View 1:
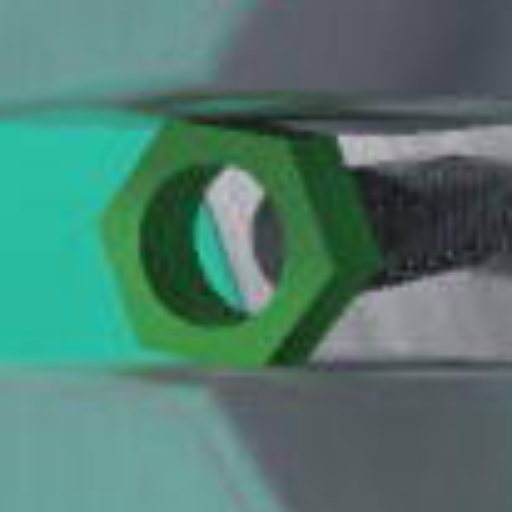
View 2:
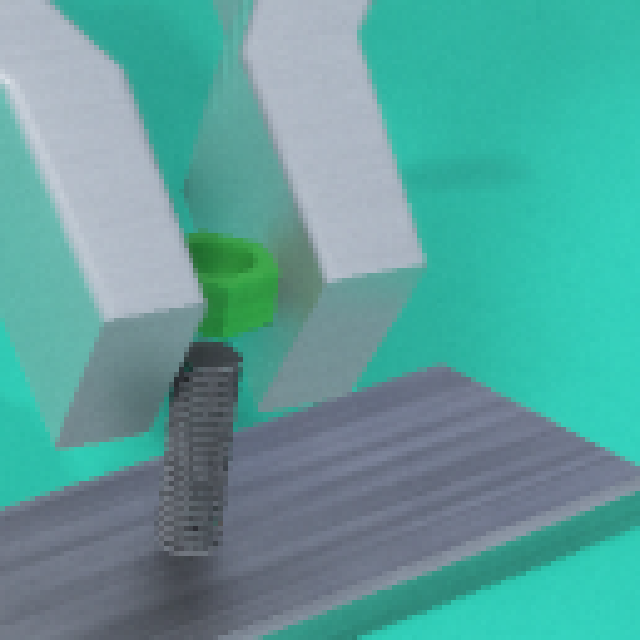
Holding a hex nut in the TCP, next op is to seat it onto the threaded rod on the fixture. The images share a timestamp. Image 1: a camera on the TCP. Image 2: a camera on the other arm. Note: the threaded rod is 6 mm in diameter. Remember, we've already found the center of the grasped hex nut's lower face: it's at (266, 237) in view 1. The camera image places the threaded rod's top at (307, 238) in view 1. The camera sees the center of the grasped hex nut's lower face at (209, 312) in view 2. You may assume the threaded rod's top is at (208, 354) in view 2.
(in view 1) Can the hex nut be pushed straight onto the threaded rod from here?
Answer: Yes. It's lined up and straight, so push it straight on.
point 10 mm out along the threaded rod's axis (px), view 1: (203, 257)
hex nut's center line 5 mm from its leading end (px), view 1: (211, 246)
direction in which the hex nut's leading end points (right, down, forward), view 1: [0.52, -0.08, 0.85]
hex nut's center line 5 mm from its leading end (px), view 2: (215, 259)
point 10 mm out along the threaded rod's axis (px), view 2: (220, 247)
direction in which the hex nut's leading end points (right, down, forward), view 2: [-0.02, 0.86, 0.51]
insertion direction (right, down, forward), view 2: [-0.02, 0.87, 0.50]
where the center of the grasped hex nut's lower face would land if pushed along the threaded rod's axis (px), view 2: (204, 355)
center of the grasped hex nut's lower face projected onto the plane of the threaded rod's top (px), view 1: (306, 230)
